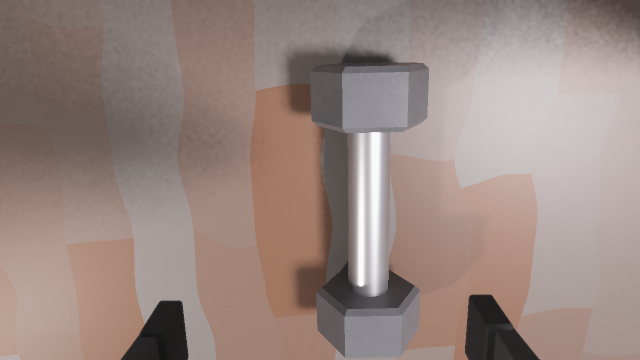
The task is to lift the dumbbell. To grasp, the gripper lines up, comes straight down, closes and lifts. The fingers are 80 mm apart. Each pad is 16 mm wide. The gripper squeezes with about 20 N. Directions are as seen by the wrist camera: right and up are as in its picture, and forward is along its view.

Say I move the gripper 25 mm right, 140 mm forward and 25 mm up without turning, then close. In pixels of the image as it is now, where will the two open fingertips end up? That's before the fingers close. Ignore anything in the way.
(297, 210) and (434, 207)

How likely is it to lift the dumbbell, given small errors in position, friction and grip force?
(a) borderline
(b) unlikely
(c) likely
c
